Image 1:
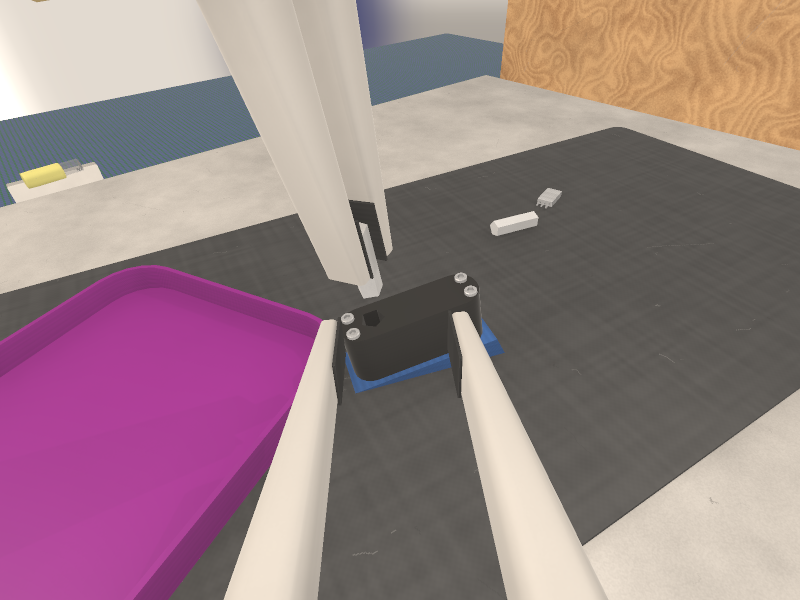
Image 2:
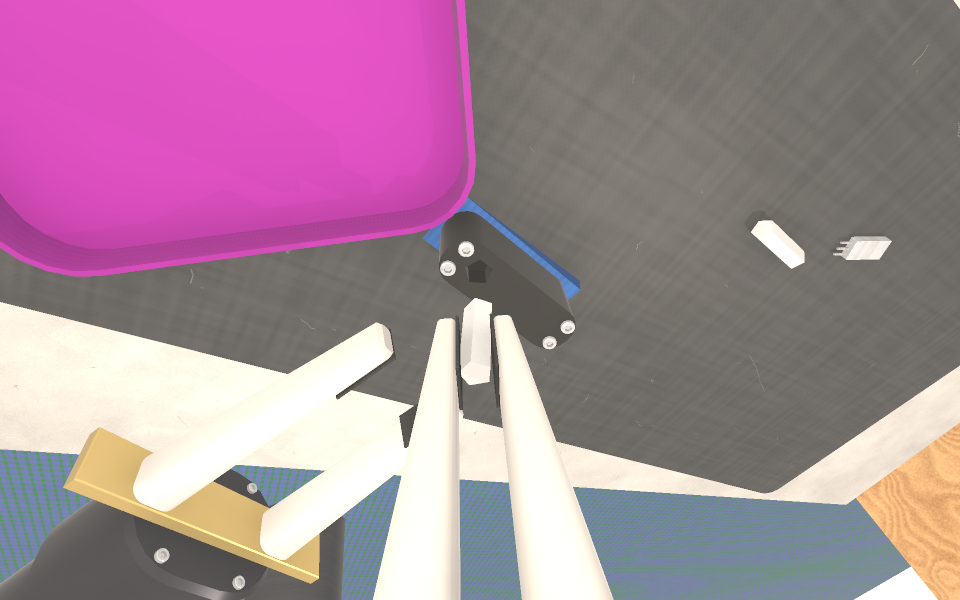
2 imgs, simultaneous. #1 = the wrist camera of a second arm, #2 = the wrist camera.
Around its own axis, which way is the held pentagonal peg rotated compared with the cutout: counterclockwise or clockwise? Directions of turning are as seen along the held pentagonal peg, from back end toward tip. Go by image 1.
Counterclockwise
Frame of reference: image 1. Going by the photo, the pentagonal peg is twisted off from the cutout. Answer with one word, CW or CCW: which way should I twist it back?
CW
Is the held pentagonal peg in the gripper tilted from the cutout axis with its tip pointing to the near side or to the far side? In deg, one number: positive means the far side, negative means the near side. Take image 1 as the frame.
6
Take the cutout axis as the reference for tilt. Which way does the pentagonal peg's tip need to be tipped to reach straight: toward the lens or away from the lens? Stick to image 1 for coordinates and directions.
Toward the lens, by 6°.
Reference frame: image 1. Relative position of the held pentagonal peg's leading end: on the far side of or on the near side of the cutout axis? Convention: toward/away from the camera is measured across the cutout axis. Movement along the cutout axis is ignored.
Near side
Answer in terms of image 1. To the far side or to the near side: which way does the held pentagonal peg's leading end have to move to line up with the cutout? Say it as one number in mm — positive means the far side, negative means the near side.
4
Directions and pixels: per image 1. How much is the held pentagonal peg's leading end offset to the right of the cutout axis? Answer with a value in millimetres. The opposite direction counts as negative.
3
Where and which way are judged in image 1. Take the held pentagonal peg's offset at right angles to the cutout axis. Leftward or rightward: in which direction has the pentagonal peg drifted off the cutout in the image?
Rightward
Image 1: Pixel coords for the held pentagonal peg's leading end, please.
[370, 289]
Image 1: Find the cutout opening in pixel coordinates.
[372, 318]
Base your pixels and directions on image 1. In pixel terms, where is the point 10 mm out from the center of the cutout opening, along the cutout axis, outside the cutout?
[367, 302]
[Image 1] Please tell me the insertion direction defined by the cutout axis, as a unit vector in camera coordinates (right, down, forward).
[0.17, 0.73, 0.66]
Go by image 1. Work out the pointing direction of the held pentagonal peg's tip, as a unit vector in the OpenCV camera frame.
[0.15, 0.66, 0.74]
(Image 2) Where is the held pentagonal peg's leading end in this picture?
[479, 309]
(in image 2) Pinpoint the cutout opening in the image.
[478, 272]
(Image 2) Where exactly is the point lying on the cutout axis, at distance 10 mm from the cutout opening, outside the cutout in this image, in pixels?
[479, 285]
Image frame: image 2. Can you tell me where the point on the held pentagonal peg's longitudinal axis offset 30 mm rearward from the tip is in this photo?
[475, 367]
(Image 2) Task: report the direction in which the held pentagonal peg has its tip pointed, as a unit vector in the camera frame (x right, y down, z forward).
[0.03, -0.59, 0.80]
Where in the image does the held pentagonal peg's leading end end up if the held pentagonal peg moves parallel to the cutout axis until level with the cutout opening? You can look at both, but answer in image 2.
[477, 282]
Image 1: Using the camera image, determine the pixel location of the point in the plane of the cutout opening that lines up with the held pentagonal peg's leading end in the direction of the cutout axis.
[380, 321]
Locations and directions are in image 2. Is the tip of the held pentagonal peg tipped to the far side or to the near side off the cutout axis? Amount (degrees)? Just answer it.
Near side, 4 degrees
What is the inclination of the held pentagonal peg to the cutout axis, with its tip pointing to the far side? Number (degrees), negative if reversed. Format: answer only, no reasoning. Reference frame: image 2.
-4
